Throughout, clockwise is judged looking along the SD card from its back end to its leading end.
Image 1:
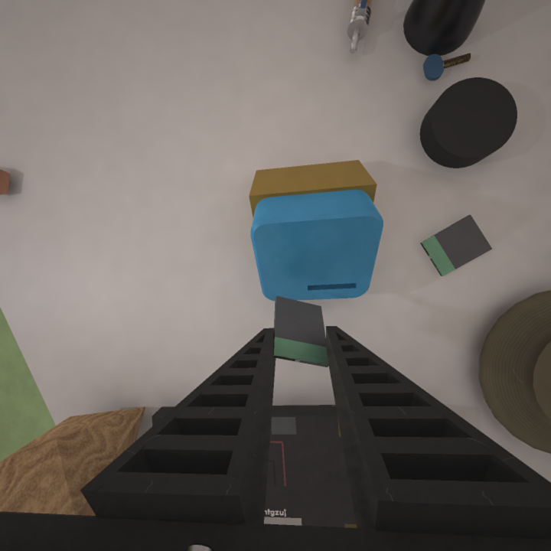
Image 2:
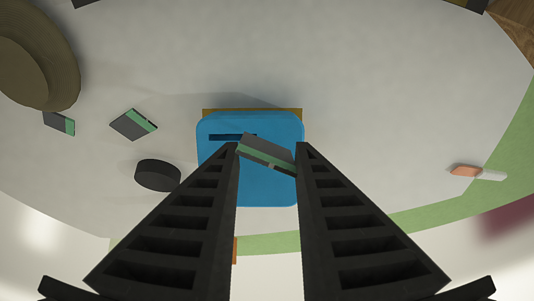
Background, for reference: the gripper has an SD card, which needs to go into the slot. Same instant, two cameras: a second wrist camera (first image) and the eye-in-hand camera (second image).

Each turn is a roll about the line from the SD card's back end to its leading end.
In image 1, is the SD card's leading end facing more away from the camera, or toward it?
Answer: away
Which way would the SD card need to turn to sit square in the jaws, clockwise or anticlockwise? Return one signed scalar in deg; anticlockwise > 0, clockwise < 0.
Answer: 23
